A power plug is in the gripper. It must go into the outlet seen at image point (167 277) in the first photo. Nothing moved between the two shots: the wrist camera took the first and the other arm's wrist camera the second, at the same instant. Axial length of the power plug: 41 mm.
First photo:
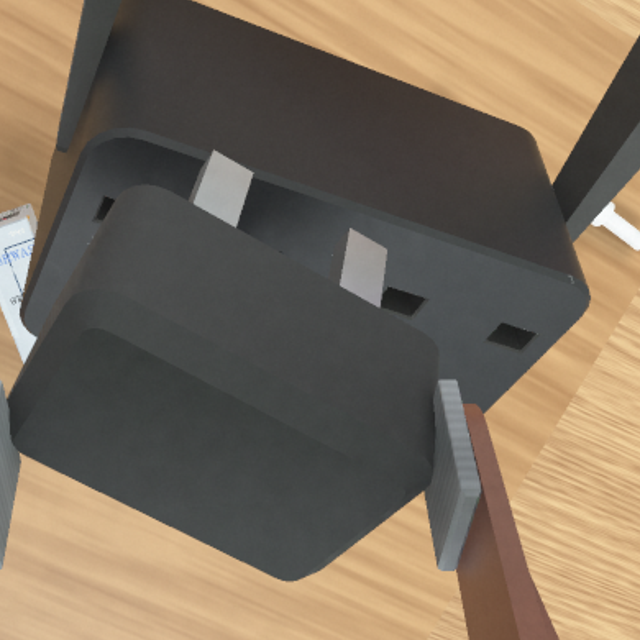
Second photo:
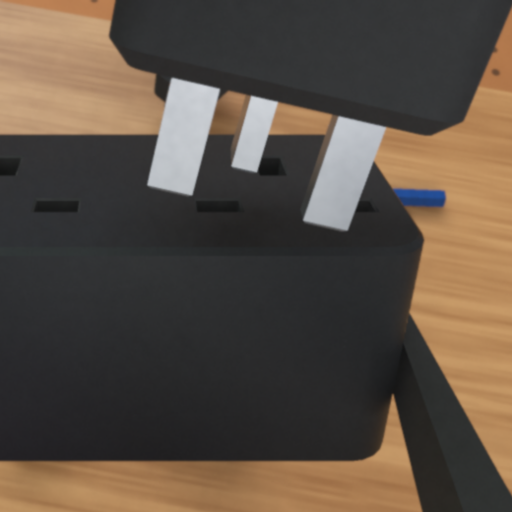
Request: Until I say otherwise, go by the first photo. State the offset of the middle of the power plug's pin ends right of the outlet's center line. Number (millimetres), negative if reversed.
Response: 14.4
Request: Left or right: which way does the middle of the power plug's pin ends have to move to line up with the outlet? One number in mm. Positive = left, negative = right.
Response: 14.4
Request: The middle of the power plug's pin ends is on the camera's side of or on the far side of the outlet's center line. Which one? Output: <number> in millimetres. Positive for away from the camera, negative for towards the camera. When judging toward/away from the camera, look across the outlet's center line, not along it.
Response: -14.0
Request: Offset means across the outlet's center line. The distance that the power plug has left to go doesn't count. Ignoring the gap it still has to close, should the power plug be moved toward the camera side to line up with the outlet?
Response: No
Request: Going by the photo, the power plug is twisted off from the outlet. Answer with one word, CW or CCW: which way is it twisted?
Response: CW
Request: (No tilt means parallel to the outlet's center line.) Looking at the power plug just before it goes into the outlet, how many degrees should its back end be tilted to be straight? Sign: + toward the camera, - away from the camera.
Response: -3°
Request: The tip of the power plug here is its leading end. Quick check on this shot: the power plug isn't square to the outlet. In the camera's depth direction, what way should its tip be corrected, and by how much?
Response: Toward the camera, 3°
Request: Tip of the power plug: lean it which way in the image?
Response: Left
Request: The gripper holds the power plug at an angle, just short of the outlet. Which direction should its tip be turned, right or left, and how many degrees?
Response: Left, 11 degrees
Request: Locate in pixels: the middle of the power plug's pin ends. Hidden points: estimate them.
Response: [262, 250]
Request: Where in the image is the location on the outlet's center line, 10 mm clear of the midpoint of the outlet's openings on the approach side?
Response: [164, 322]
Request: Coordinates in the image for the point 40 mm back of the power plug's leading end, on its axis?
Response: [203, 462]
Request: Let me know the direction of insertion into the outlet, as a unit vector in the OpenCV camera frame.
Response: [0.01, -0.71, 0.70]
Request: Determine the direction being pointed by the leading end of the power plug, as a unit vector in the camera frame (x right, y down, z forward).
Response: [0.20, -0.65, 0.73]
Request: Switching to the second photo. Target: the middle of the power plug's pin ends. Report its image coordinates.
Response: [244, 180]
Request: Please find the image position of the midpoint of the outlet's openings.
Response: [276, 181]
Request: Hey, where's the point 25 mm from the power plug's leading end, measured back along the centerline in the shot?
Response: [293, 11]
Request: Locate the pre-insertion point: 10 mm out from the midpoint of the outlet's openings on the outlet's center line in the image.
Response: [281, 126]
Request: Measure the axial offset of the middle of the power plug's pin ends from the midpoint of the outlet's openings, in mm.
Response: 8.2 mm
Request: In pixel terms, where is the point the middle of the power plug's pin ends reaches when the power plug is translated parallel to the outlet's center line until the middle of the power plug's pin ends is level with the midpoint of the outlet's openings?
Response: [240, 229]
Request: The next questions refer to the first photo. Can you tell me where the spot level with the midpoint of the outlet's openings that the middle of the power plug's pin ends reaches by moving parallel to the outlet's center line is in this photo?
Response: [261, 213]
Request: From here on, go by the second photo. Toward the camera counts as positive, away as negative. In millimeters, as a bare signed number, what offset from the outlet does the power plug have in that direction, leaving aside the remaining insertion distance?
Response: 19.5
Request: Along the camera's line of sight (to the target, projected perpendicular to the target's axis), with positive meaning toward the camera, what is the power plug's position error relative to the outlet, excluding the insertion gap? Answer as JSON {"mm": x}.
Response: {"mm": 19.5}
